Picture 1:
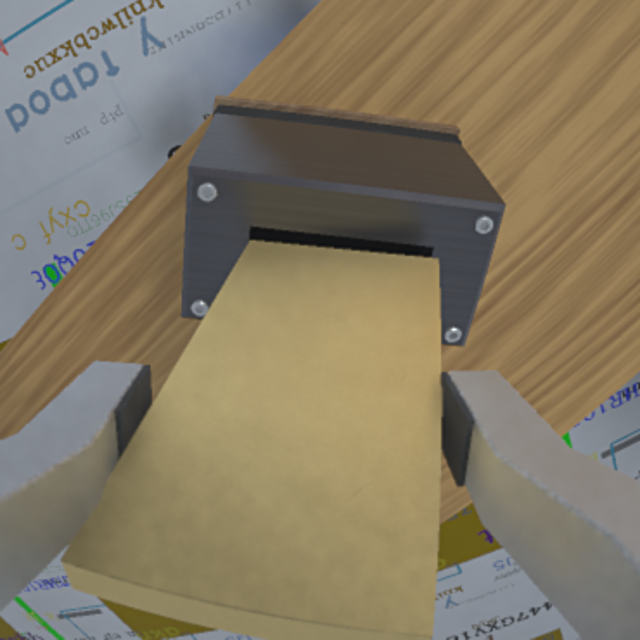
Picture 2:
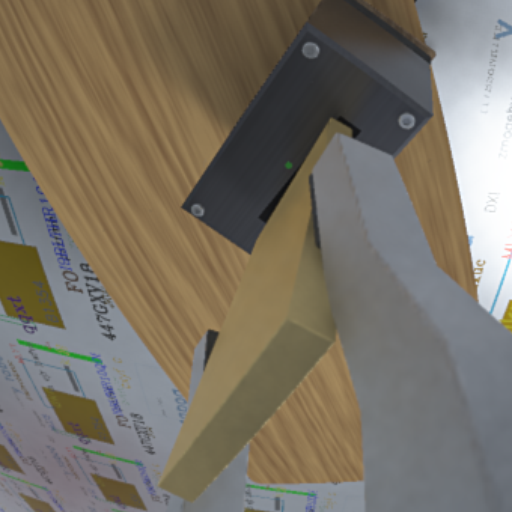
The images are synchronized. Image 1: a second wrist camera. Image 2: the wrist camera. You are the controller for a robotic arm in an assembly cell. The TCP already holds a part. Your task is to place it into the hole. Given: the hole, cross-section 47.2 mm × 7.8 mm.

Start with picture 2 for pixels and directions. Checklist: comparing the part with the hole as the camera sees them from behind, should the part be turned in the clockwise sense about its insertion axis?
Yes
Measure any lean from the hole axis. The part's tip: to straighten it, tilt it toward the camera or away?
Toward, by 10°.
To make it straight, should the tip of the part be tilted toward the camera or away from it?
The tip should be tilted 10° toward the camera.
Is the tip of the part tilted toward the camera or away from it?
away
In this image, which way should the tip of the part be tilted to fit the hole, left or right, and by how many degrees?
Right, 2 degrees
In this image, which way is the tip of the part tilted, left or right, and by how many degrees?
Left, 2 degrees
